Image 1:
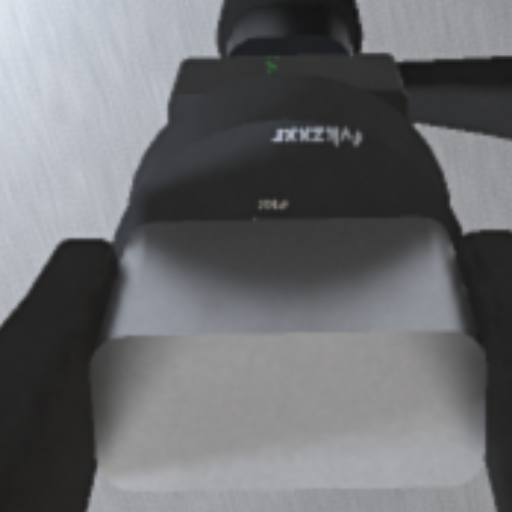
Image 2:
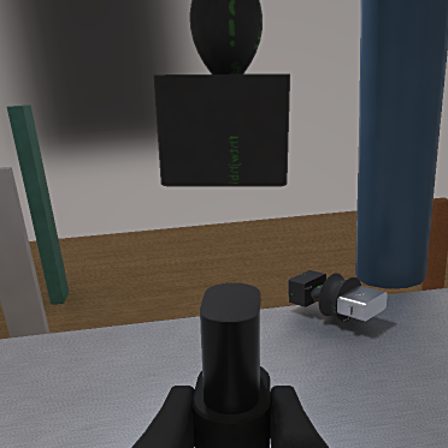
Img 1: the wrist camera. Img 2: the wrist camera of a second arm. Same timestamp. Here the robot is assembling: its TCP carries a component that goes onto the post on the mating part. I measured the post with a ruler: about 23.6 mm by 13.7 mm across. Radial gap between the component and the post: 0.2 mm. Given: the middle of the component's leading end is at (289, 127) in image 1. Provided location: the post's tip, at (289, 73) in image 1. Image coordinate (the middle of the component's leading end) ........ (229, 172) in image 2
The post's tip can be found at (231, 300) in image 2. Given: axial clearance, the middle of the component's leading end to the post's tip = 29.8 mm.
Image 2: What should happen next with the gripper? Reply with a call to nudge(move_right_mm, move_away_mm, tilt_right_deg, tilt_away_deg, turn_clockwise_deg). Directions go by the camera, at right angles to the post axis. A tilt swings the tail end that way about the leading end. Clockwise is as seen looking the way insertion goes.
nudge(0.0, 0.0, 0, 0, 0)
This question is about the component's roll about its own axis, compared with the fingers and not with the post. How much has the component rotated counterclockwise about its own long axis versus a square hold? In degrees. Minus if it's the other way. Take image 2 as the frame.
0.0
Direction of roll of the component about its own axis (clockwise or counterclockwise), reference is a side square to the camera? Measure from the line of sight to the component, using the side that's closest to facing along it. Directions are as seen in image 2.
Clockwise
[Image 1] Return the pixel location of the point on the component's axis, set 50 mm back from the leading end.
(288, 267)
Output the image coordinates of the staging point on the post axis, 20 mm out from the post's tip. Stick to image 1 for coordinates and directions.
(289, 107)
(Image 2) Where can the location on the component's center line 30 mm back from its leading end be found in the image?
(226, 11)
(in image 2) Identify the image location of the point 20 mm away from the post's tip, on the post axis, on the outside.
(229, 217)
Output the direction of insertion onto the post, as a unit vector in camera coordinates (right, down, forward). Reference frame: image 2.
[0.01, 0.92, 0.40]
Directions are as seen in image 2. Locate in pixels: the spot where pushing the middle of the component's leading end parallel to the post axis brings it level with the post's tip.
(231, 300)
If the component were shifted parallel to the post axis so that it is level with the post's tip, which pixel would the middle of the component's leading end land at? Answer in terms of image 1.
(289, 73)
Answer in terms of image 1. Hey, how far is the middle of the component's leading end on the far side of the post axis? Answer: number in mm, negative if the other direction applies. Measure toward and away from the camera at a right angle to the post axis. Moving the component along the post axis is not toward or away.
0.0
